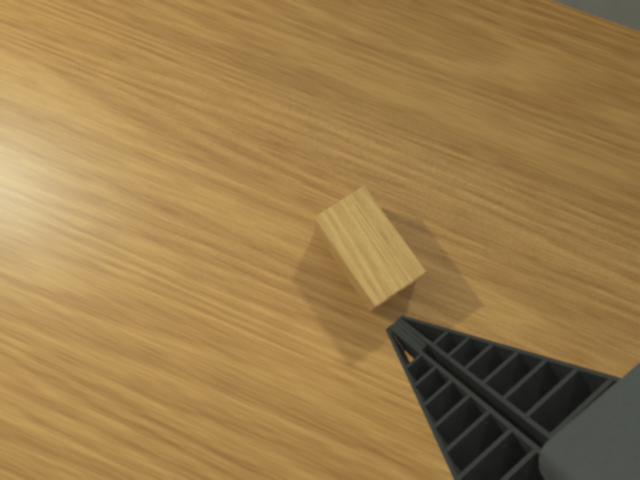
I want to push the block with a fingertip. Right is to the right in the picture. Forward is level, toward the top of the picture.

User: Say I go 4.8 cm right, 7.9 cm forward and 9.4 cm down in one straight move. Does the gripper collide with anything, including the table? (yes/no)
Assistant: no
